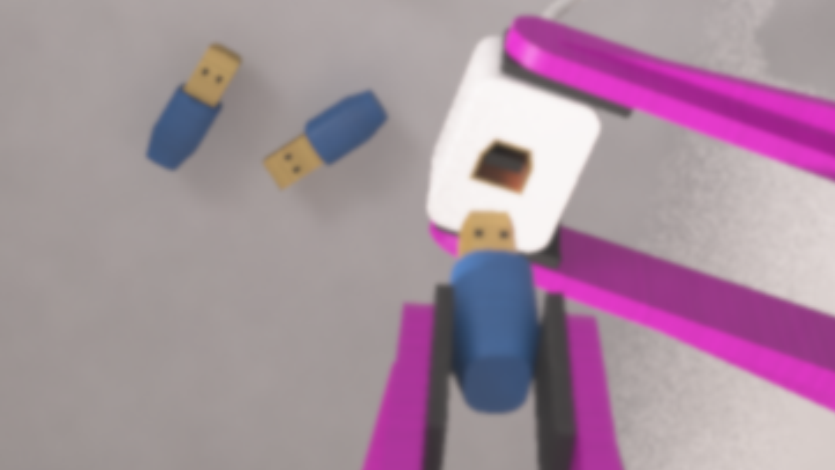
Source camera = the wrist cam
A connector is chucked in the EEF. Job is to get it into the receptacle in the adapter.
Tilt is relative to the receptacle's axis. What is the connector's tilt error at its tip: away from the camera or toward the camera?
The tip is off by 2° toward the camera.
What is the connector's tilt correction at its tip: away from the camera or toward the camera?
The tip needs 2° away from the camera.
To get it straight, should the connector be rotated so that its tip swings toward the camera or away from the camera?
Away from the camera
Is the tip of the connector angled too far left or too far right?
Too far left
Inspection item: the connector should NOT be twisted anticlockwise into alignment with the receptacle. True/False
True
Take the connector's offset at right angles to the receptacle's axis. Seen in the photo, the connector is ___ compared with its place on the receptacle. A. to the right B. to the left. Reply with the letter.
B
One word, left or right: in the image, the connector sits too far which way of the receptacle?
left
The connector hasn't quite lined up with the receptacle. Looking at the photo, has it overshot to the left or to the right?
It has overshot to the left.
